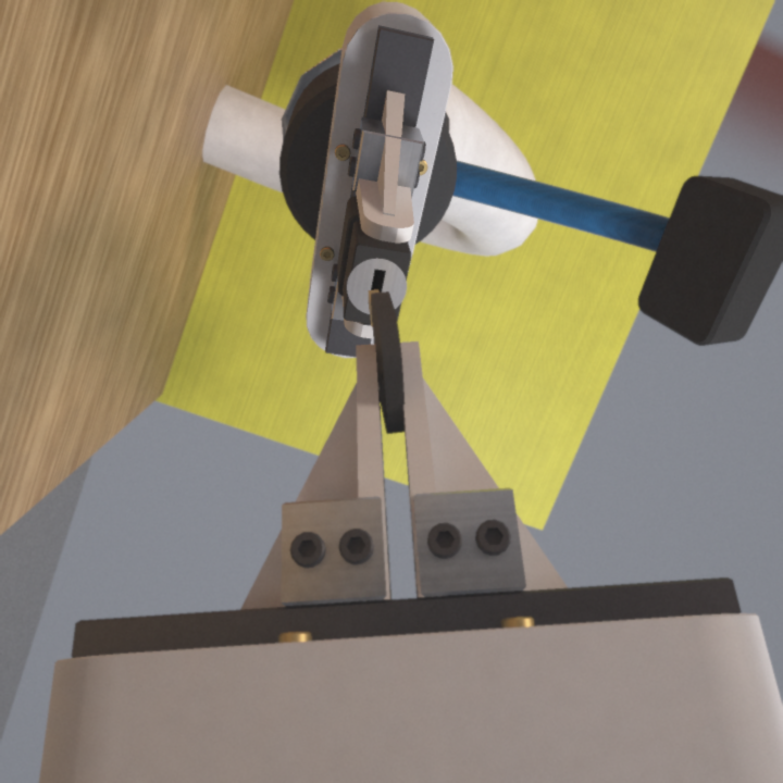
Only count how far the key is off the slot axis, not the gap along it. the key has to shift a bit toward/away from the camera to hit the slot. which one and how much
toward, 1.2 mm
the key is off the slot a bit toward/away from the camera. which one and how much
away, 1.2 mm
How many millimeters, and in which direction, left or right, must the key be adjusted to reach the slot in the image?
1.4 mm, right
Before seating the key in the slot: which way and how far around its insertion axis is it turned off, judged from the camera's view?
counterclockwise 14°
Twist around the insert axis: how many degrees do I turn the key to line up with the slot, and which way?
14°, clockwise
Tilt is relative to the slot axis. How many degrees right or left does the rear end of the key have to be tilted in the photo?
2° left.
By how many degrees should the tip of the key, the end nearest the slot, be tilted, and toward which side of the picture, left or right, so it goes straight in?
2° to the right
